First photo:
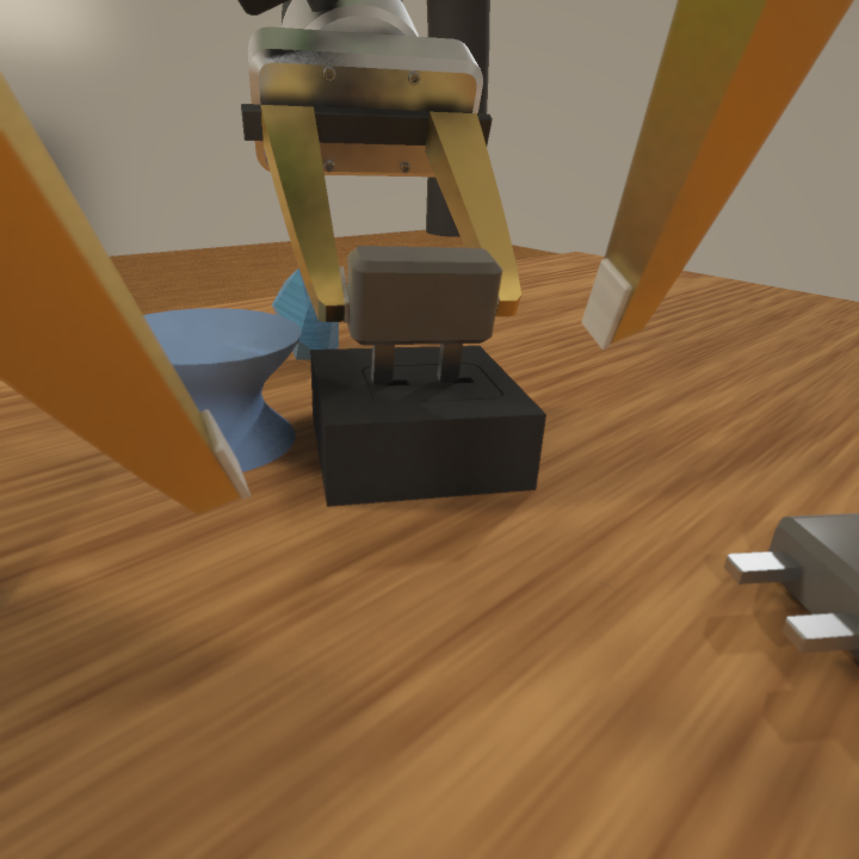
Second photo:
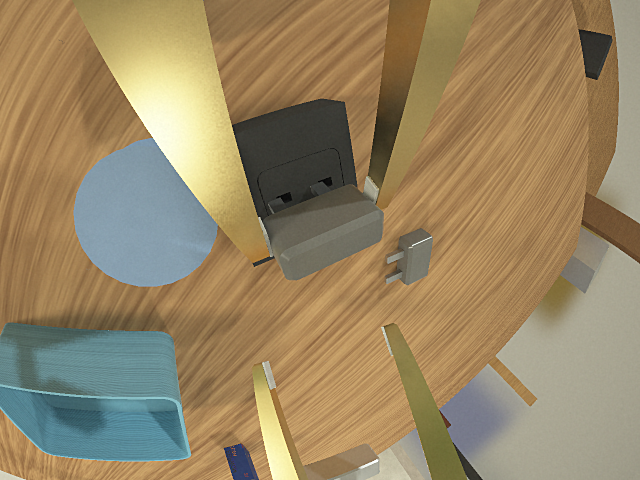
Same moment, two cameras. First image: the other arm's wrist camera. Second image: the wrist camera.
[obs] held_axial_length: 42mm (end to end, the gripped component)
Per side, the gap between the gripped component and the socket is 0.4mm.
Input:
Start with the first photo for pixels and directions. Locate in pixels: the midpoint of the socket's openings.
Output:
(430, 381)
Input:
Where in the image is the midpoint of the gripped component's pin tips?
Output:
(415, 380)
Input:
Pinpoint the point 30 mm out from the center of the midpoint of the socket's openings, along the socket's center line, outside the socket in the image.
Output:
(435, 290)
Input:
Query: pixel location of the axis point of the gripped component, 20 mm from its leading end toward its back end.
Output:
(420, 324)
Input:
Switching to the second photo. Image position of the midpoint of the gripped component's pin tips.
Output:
(295, 194)
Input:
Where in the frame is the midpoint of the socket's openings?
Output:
(305, 190)
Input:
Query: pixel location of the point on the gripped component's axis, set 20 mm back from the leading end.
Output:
(313, 217)
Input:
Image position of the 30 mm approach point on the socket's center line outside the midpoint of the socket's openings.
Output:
(333, 216)
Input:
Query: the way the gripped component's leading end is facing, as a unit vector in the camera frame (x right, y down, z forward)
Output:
[-0.44, -0.60, 0.67]
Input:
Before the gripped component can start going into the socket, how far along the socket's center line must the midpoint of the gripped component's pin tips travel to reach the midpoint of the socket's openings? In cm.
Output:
0.05 cm
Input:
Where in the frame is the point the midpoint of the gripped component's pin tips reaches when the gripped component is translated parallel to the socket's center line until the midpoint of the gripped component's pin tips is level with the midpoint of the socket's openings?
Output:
(295, 194)
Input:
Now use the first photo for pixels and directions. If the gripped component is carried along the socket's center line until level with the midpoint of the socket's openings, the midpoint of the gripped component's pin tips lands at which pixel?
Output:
(415, 381)
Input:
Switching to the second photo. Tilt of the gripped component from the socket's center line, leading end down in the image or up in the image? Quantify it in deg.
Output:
9 deg up
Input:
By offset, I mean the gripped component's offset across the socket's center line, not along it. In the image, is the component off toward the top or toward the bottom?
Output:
Bottom
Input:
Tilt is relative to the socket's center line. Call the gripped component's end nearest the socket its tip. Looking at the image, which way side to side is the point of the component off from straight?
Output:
Left
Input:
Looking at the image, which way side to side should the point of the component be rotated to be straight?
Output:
Right
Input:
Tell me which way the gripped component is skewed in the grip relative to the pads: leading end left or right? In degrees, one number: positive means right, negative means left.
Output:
-1
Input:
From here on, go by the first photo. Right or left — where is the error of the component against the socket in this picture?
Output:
Left
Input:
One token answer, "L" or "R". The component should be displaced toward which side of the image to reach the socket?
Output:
R
